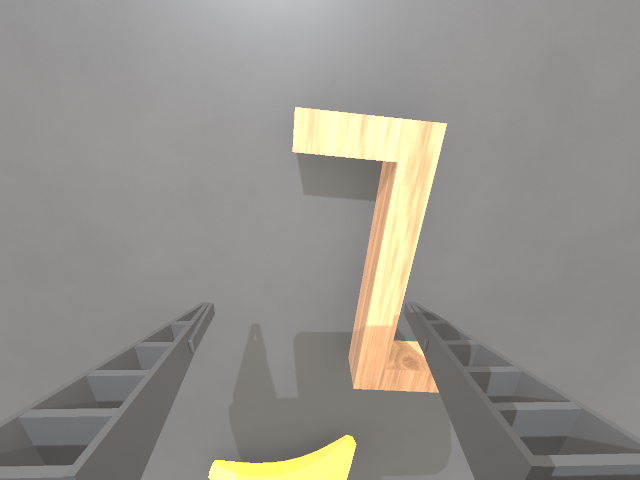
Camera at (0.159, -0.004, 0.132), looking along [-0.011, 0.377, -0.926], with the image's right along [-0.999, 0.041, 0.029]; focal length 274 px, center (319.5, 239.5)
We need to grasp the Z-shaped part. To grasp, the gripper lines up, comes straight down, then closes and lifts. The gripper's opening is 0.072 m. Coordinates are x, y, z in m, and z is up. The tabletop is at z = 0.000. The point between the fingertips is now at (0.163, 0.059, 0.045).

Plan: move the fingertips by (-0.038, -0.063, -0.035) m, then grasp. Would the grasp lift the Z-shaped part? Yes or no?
No
